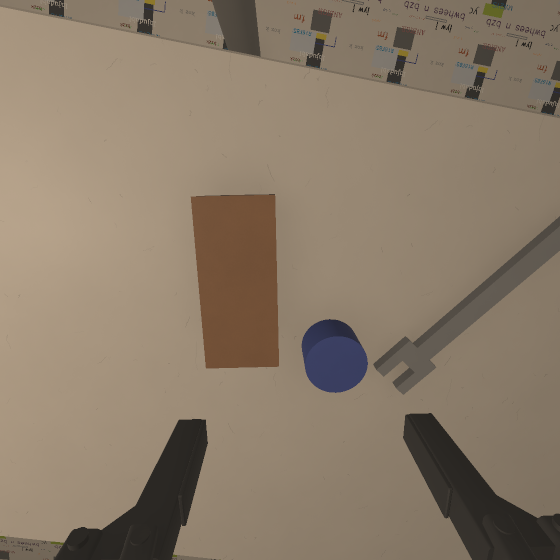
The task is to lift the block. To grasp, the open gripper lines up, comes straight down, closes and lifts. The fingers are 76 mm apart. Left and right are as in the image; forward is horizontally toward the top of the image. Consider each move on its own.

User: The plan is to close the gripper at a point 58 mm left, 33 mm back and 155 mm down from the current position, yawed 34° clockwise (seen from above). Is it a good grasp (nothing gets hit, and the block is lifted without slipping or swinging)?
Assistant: No

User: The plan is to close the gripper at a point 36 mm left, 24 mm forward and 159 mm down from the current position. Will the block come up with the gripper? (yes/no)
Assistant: yes

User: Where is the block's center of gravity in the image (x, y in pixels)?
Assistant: (242, 276)

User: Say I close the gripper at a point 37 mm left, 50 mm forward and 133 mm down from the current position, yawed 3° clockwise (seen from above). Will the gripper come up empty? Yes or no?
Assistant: No

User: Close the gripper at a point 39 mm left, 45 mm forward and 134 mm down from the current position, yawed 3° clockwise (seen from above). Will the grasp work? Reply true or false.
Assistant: true

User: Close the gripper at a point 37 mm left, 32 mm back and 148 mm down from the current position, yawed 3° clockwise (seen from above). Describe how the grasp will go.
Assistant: It's held firmly, and lifts cleanly.

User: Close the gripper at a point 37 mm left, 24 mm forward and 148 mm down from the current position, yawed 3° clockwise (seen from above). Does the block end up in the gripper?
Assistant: Yes

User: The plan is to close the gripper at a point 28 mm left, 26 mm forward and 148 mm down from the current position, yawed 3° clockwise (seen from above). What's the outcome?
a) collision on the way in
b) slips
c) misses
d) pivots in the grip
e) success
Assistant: e

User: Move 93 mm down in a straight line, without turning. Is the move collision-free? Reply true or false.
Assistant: true

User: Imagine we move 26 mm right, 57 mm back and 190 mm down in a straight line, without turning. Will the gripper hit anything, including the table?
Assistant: Yes
